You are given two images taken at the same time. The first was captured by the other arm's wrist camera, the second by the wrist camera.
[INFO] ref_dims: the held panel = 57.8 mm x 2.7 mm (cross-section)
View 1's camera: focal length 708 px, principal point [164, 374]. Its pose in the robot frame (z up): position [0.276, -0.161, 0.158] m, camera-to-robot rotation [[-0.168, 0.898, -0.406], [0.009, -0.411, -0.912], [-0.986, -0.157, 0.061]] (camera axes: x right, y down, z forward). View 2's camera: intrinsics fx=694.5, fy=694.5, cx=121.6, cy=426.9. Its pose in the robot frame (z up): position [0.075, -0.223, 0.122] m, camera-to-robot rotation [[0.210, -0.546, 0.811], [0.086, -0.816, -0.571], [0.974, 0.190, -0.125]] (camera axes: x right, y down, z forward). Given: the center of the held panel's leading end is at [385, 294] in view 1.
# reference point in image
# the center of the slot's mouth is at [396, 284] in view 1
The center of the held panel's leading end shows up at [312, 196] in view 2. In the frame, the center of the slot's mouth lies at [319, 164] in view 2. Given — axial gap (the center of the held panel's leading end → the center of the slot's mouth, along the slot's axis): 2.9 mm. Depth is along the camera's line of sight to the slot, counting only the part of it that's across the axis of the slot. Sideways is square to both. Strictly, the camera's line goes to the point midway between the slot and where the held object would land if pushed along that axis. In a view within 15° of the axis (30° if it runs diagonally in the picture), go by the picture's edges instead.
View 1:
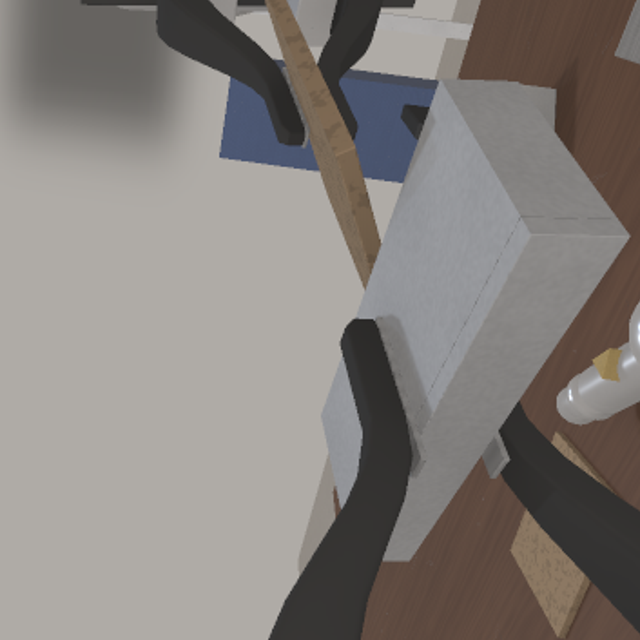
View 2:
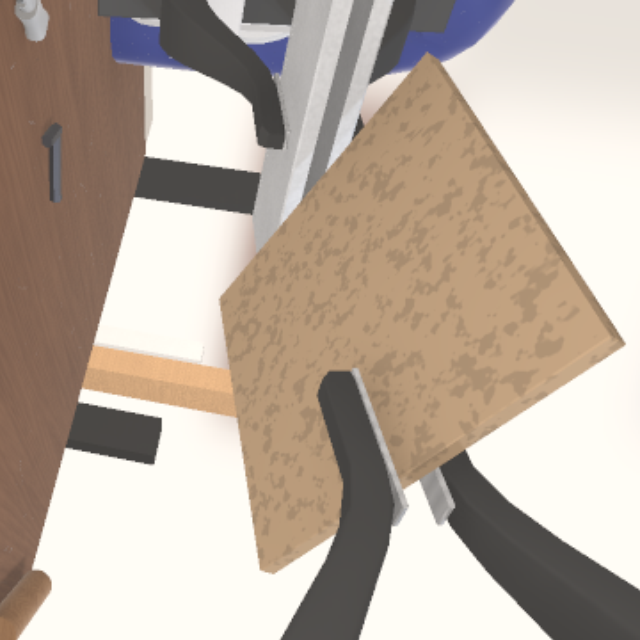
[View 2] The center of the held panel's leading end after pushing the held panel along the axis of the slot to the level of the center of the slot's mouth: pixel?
[310, 187]

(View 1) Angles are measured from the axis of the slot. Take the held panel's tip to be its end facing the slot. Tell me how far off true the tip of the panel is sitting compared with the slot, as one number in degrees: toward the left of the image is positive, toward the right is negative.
-3°

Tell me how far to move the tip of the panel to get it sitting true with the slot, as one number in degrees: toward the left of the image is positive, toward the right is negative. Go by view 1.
3°

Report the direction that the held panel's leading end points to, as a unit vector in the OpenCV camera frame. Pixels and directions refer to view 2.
[-0.01, -0.78, 0.62]

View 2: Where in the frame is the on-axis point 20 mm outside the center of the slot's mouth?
[334, 229]

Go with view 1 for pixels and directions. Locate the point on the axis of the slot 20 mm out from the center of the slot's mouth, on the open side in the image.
[368, 205]

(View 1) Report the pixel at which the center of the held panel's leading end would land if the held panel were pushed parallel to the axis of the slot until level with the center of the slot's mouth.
[389, 307]

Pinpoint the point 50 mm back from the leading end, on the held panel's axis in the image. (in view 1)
[316, 128]

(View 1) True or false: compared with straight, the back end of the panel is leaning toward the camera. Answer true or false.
true

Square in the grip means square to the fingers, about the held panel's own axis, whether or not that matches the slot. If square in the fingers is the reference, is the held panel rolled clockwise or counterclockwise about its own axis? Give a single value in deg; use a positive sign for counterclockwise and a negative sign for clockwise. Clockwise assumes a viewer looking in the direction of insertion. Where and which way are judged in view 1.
-27

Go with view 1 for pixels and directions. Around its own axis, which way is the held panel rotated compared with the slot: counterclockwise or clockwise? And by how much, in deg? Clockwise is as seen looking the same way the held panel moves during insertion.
clockwise, 27°

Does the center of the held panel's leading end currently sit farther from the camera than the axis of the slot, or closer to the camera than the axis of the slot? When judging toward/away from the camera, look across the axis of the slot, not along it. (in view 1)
farther

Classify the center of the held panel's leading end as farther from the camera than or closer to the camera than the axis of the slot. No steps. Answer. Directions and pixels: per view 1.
farther

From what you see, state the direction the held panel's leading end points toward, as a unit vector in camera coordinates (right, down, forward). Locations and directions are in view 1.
[0.08, 0.76, -0.65]
